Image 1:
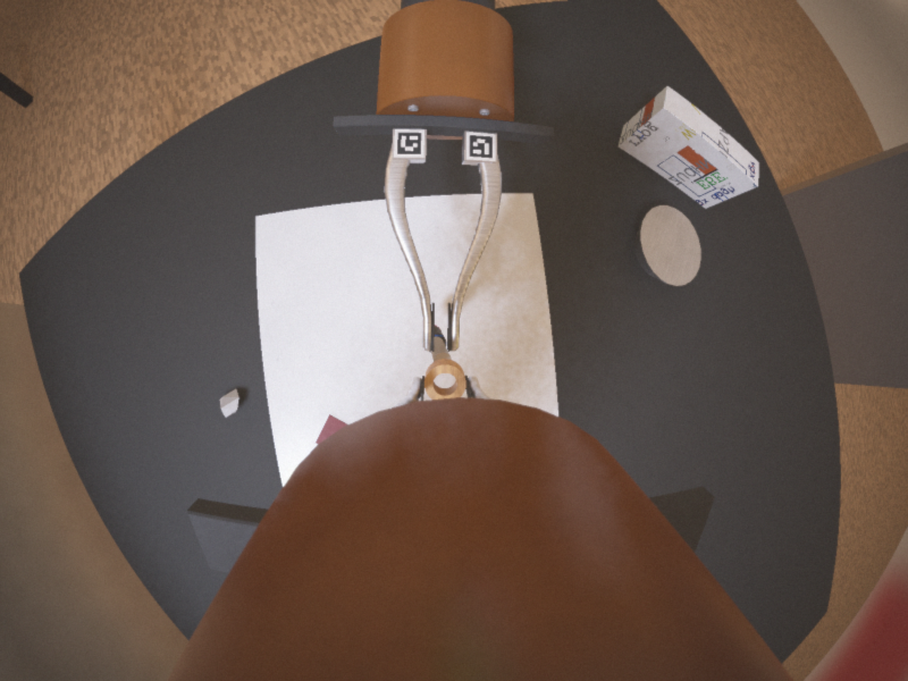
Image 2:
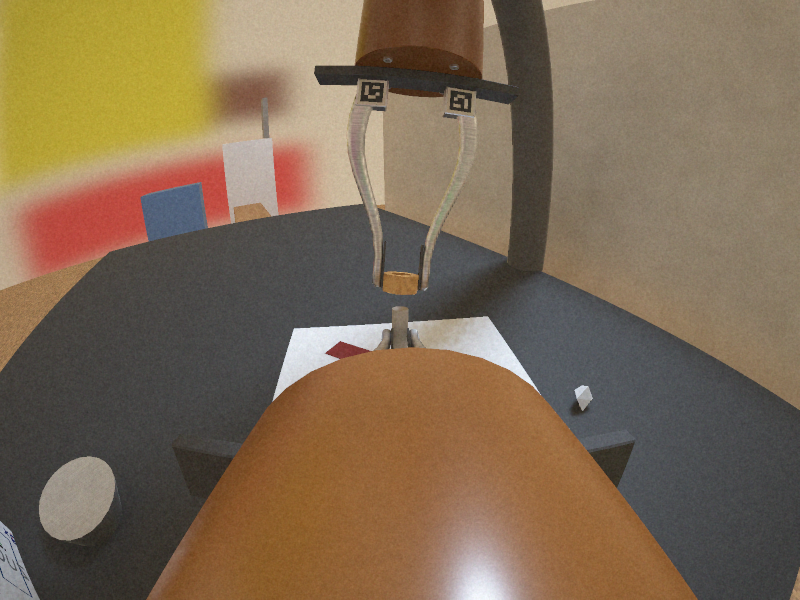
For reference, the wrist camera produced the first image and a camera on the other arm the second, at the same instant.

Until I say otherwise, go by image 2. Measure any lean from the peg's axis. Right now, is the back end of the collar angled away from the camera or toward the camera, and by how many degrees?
Away from the camera, 3 degrees

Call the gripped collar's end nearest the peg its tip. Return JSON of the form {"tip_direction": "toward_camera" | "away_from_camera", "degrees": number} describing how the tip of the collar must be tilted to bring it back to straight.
{"tip_direction": "away_from_camera", "degrees": 3}

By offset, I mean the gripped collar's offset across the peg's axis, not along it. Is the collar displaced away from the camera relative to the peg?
Yes

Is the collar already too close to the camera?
No

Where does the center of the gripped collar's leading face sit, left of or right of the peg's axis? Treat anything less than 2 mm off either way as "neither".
neither
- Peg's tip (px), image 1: (443, 361)
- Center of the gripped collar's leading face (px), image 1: (444, 377)
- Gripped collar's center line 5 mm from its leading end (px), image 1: (444, 381)
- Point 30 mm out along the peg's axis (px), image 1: (449, 378)
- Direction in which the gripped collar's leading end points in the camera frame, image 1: [-0.03, -0.23, 0.97]
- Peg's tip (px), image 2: (400, 308)
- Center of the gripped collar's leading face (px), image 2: (399, 291)
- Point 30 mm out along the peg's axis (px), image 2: (400, 253)
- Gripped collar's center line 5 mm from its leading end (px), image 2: (400, 282)
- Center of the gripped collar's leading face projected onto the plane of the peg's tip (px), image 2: (399, 305)
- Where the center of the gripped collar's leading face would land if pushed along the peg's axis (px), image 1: (443, 372)

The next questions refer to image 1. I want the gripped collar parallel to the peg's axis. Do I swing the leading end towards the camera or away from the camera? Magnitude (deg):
1° away
